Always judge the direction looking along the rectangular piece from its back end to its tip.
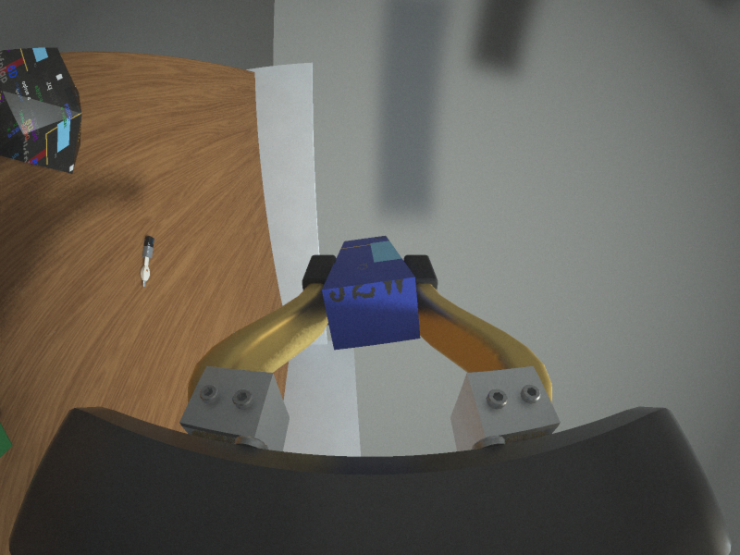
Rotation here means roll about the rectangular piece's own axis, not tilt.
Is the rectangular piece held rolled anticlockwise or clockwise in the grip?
anticlockwise
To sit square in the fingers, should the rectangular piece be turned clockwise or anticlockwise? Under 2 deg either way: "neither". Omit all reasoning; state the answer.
clockwise
